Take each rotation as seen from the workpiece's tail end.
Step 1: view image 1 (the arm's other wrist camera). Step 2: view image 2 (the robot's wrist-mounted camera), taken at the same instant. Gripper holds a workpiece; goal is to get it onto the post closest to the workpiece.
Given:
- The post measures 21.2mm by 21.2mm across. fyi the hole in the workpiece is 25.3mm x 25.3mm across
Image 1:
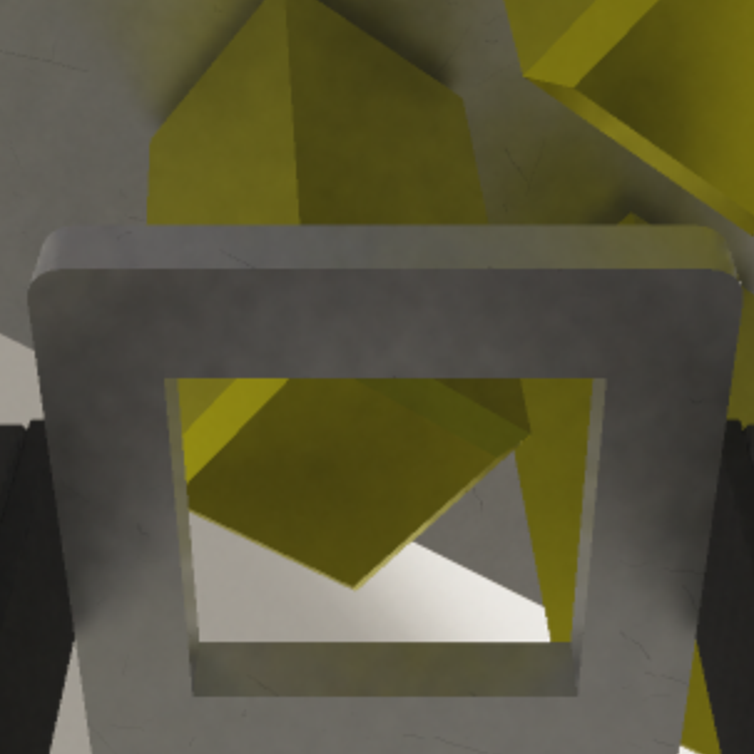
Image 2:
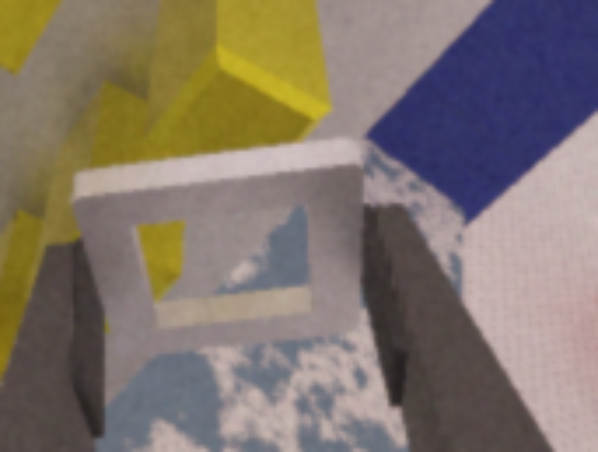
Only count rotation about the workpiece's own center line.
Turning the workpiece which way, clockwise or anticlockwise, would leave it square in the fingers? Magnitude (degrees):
0 degrees
